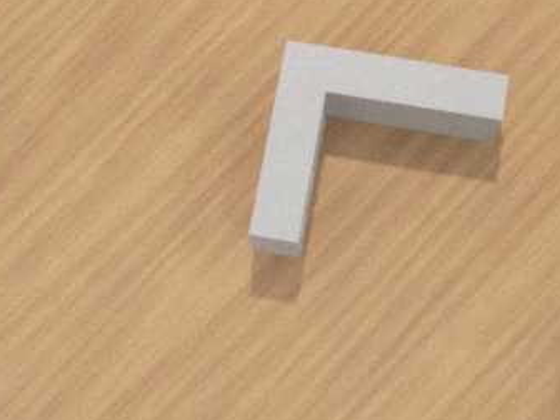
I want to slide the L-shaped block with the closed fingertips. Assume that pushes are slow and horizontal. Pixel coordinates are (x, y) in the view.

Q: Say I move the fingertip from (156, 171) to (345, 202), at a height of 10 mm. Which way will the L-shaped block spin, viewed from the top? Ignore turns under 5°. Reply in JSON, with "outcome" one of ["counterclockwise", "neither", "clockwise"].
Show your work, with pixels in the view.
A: In the view, it goes mostly right.
The center of mass is at (349, 124).
The push's line passes below the center of mass.
Pushing right, below the center of mass, turns it counterclockwise.
Answer: {"outcome": "counterclockwise"}
